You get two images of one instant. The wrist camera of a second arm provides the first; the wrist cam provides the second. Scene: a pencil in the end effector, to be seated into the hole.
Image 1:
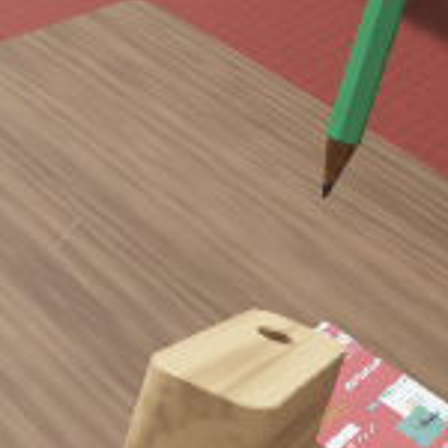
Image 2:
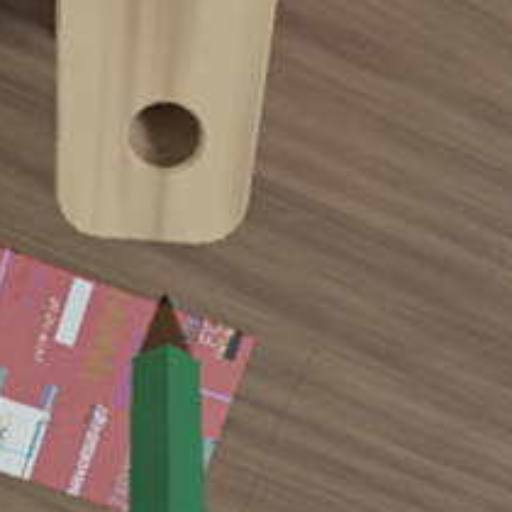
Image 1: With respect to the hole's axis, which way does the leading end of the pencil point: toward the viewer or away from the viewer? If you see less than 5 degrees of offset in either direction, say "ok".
ok
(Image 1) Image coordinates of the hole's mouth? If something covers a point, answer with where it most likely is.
(279, 335)
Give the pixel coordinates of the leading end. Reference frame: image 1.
(324, 197)
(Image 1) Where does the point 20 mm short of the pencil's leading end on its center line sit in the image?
(349, 119)
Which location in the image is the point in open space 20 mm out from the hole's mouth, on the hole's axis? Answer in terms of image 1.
(303, 262)
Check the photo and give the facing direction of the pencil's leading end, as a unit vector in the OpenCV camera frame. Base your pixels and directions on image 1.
[-0.29, 0.94, 0.20]
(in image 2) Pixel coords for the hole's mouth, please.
(164, 138)
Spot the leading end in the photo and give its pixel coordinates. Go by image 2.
(164, 296)
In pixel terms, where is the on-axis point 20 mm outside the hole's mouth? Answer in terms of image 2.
(163, 218)
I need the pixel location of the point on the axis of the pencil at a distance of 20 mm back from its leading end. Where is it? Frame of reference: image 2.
(165, 404)
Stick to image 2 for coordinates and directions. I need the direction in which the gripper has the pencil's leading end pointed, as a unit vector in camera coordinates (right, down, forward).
[-0.01, -0.76, 0.65]
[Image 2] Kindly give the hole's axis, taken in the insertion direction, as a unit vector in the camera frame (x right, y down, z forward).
[0.00, -0.76, 0.65]
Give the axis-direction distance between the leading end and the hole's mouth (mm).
37.0
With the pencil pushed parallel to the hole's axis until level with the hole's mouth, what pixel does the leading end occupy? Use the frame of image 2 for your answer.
(165, 137)
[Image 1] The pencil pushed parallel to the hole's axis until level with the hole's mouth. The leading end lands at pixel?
(278, 335)
